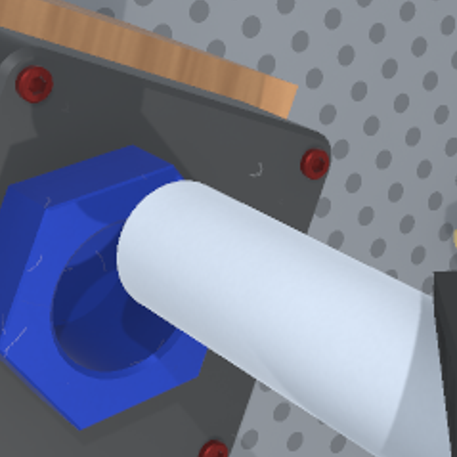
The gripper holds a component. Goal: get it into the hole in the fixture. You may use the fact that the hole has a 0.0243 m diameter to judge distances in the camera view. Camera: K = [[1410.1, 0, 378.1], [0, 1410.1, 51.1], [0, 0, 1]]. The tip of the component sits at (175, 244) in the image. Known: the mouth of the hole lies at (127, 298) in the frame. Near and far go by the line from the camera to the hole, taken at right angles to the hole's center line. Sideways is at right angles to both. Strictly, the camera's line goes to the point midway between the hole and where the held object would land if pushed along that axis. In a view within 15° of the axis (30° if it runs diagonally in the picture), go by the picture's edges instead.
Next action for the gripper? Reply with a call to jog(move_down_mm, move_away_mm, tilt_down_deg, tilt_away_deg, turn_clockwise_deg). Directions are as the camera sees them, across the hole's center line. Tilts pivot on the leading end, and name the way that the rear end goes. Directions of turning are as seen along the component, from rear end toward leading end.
jog(10.2, 9.4, 0, 0, 0)
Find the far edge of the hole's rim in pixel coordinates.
(179, 329)
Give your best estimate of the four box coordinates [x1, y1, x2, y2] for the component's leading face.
[116, 180, 230, 308]
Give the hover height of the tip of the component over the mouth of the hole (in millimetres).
15.1 mm
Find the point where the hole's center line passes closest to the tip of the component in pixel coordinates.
(180, 332)
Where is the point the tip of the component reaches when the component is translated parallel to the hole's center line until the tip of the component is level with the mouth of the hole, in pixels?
(122, 214)
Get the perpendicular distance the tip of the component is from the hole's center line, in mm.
13.9 mm
